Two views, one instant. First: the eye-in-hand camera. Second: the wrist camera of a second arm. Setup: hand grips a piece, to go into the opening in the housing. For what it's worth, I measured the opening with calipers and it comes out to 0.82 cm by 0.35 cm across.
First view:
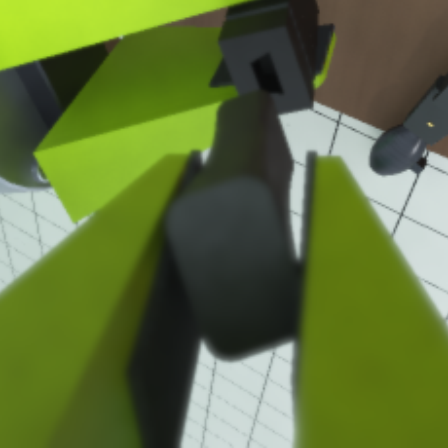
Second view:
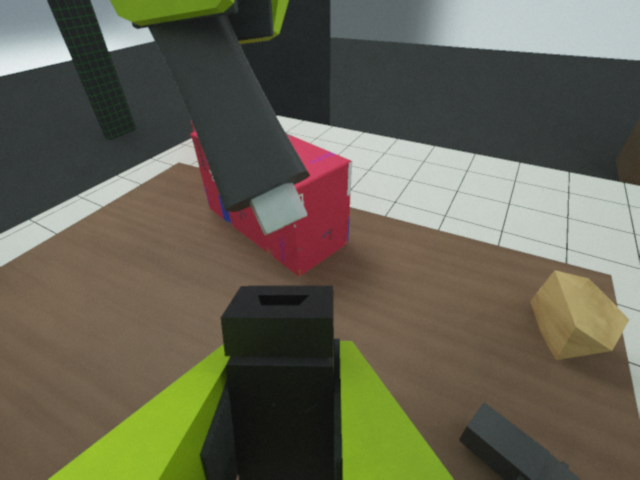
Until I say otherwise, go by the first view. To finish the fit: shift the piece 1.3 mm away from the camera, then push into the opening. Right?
Not yet. That move goes the wrong way. Tilt the piece's rear end 27° away from the camera, pivoting on its tip. Turn it 3° clockwise, as seen from its rear end. Shift the piece 1.3 mm toward the camera. Then slide it straight in.
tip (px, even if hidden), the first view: (256,131)
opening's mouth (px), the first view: (266,75)
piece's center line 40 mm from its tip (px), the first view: (242,238)
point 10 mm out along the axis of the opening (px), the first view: (259,116)
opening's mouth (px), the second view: (281,300)
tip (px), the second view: (284,225)
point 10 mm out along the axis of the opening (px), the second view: (277,236)
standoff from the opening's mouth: 11.8 mm
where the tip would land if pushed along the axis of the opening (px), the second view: (289,301)
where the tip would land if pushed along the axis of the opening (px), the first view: (264,82)
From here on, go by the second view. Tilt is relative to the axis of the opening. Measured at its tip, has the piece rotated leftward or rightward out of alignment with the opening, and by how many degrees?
Rightward, 22°
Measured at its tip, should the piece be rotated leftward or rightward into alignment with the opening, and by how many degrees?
Leftward, 22°
